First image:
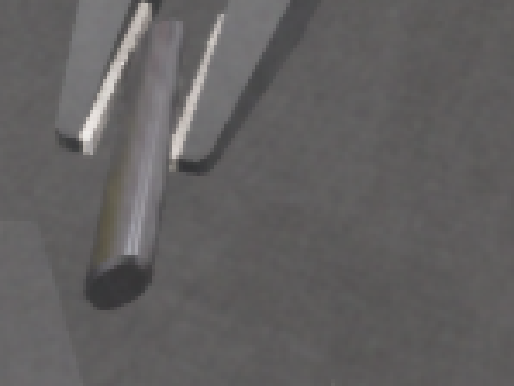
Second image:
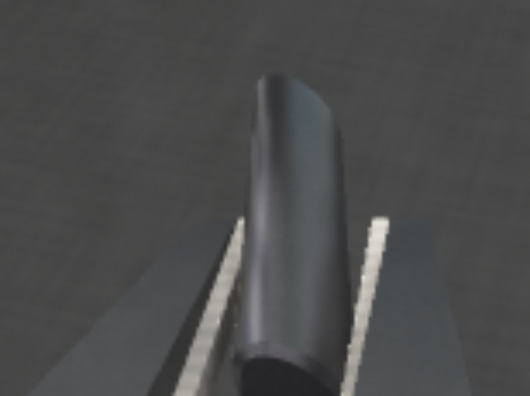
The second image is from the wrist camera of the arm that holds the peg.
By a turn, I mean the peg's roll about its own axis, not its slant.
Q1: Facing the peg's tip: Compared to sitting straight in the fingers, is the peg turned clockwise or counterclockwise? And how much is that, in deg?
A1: Clockwise, 29 deg

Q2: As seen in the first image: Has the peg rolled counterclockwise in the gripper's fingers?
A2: No

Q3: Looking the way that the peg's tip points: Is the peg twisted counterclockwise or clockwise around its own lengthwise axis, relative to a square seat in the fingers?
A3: Counterclockwise

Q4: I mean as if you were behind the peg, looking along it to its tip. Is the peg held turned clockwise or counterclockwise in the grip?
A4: Counterclockwise

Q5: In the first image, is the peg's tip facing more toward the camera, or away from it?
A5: Toward
